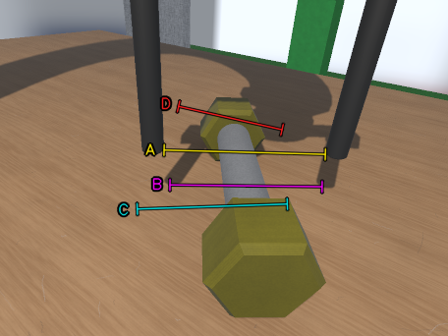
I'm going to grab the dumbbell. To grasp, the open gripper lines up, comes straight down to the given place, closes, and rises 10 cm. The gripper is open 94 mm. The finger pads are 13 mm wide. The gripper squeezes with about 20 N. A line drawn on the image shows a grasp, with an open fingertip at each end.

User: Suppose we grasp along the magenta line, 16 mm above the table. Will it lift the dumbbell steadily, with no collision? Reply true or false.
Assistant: true
